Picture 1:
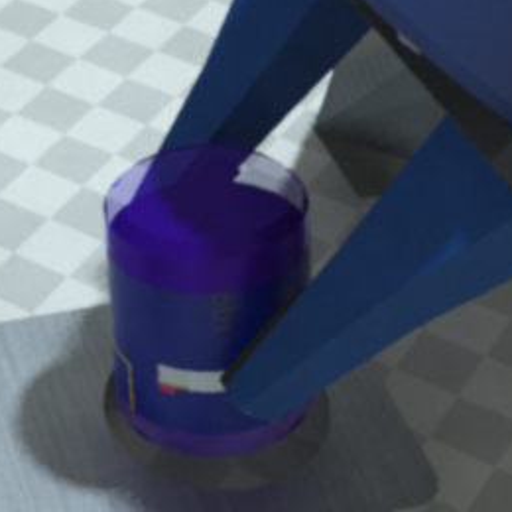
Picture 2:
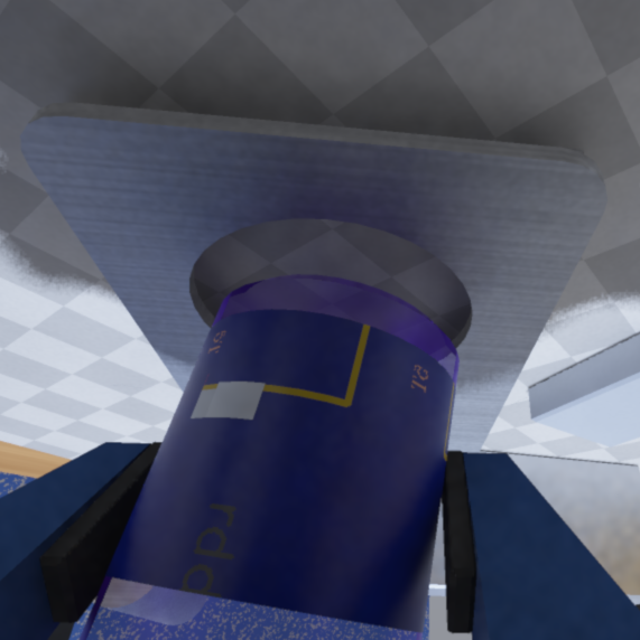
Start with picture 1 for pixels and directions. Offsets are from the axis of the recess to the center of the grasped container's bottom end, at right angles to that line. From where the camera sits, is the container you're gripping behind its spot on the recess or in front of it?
In front
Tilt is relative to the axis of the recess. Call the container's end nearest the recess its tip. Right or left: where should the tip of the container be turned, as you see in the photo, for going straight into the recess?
left
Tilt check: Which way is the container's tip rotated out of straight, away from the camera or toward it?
The tip is rotated 5° toward the camera.
